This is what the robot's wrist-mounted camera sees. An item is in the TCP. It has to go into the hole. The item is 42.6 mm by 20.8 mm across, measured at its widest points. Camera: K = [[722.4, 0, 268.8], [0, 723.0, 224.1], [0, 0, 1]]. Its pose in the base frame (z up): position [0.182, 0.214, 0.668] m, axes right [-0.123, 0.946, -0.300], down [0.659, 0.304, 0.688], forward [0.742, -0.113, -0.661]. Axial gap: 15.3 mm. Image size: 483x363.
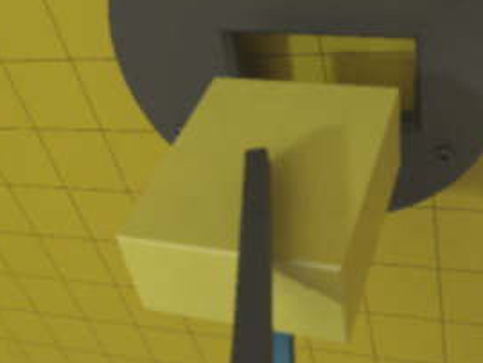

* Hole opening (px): (320, 82)
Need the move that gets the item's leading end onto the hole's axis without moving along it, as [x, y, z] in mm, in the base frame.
[0.2, -1.0, 0.0]
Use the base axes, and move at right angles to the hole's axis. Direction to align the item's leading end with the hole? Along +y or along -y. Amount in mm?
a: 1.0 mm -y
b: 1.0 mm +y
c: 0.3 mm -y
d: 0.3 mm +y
a
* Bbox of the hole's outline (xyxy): [227, 36, 412, 127]
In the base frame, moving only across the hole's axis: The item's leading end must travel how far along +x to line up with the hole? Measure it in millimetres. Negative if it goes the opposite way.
+0.2
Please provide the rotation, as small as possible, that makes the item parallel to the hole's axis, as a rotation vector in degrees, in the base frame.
[0, 0, 0]
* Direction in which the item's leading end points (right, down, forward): [0.30, -0.69, 0.66]
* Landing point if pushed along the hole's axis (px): (324, 82)
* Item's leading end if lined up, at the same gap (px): (304, 119)
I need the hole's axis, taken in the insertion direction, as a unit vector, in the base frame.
[0.00, 0.00, -1.00]
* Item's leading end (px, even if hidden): (308, 119)
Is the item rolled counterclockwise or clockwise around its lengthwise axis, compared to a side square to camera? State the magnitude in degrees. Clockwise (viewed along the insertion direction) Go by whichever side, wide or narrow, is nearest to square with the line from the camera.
Counterclockwise, 25°
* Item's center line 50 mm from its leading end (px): (237, 278)
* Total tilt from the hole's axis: 0°
